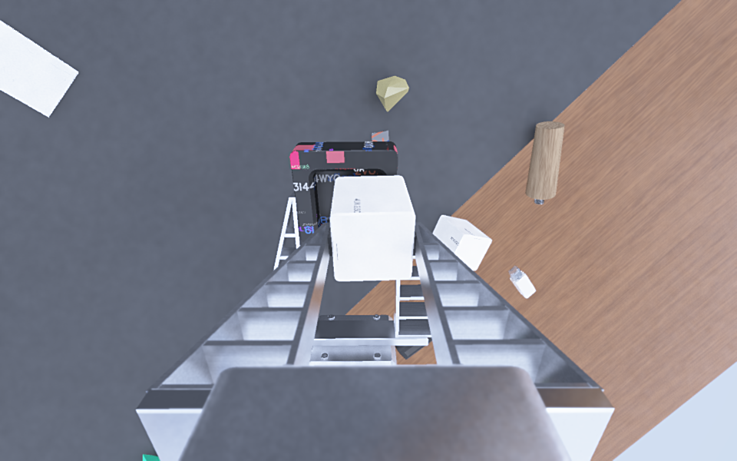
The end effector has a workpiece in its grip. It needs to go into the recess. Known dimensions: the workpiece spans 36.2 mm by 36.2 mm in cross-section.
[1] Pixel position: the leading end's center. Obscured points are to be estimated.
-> [369, 206]

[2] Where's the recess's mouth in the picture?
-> [349, 205]

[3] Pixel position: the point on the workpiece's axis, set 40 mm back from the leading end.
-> [372, 246]

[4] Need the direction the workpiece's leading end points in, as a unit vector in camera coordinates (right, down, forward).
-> [-0.03, -0.51, 0.86]

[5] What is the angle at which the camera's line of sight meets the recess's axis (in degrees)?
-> 26°

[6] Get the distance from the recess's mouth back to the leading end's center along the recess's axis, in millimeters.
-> 1 mm

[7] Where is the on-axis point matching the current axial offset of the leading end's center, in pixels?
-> [349, 205]

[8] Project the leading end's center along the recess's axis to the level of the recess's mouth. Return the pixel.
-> [369, 206]

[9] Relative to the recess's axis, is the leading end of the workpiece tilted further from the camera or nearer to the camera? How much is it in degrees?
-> 0°

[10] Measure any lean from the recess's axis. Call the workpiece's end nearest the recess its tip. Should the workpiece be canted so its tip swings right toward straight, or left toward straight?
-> Right

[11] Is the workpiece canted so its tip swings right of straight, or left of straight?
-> Left

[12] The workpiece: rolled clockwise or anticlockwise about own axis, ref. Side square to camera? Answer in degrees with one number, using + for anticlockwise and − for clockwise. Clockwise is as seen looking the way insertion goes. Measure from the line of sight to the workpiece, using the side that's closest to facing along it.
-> -3

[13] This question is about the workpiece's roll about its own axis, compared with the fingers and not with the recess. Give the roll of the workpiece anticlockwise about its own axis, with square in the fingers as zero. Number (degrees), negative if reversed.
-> 0
